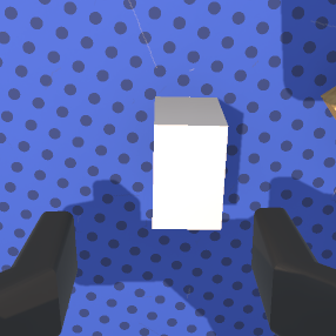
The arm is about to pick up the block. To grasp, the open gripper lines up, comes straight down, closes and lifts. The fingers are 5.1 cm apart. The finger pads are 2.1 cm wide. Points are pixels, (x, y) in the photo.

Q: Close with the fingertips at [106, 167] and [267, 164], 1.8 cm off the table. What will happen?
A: It's held firmly, and lifts cleanly.
